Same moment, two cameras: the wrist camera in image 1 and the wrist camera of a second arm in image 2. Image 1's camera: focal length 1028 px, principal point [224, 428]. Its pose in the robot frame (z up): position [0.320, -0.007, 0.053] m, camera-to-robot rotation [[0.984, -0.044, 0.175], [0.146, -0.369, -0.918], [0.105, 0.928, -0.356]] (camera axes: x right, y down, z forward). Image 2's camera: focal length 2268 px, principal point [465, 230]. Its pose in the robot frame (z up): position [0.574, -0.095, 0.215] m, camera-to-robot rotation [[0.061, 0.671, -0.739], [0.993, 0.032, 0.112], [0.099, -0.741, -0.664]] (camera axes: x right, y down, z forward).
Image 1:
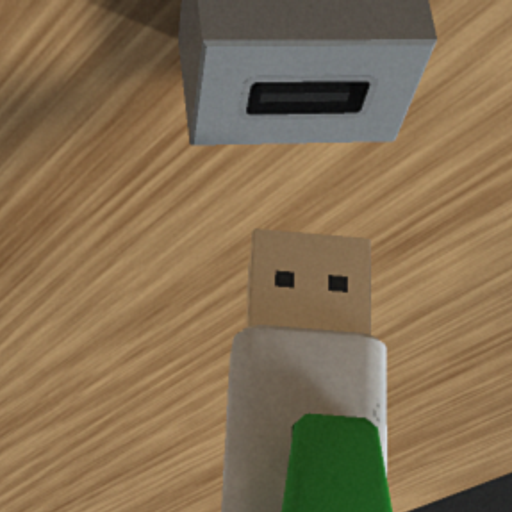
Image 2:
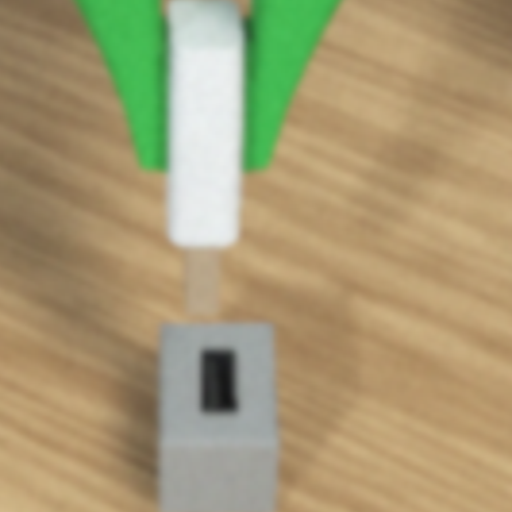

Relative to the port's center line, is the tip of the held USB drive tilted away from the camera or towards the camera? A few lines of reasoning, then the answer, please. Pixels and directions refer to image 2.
Tip at [200, 291]
30 mm back along its center line: [203, 101]
If it were straight, that would be at [205, 122]
The difference has a component of 23.0 px away from the camera
At about 4.91 px/mm, that's 23.0 / 4.91 = 4.7 mm
Its rear end leans asin(4.7 / 30) = 9° that way, so its tip points towards the camera
Answer: Towards
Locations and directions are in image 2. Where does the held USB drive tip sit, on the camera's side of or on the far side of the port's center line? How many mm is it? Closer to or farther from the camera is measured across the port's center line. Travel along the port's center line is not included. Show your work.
Image 2: tip at [200, 291], port at [218, 380]
Image 1: tip at [309, 243], port at [307, 97]
Let g be the gap along the axis, d the offset away from image 2's camera, and s the offset to the right in image 2
s ≈ -2.9 mm
In image 2 it looks 12.1 mm out along the axis: 0.7 g + 0.72 d = 12.1
In image 1 it looks 14.1 mm out along the axis: 0.79 g - 0.2 d - 0.58 s = 14.1
Solving: g = 16.0 mm, d = 1.2 mm
Answer: 1.2 mm to the far side
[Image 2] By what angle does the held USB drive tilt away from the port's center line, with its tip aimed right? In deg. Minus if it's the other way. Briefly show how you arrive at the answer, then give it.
Tip at [200, 291]
30 mm back along its center line: [203, 101]
If it were straight, that would be at [205, 122]
The difference has a component of 2.0 px left
At about 7.82 px/mm, that's 2.0 / 7.82 = 0.3 mm
Its rear end leans asin(0.3 / 30) = 1° that way, so its tip points right
Answer: 1
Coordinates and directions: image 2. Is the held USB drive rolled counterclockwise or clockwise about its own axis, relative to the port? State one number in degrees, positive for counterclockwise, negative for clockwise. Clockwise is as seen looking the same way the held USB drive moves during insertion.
2
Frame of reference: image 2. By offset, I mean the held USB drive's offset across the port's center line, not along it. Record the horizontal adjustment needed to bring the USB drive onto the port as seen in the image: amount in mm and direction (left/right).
2.9 mm right
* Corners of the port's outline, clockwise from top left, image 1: [251, 81], [371, 80], [360, 113], [244, 114]
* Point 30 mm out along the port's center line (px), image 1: [349, 353]
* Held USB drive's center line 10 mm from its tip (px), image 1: [306, 330]
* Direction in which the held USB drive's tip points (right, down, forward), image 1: [0.05, -0.93, 0.37]
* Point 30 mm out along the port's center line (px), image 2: [224, 223]
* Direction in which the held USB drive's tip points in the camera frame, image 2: [-0.08, 0.84, 0.54]
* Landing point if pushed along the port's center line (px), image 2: [197, 373]
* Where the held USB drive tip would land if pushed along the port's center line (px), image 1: [289, 115]
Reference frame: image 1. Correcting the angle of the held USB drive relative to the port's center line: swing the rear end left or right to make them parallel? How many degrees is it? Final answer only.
9° right
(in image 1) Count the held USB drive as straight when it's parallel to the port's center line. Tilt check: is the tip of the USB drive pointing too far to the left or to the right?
right
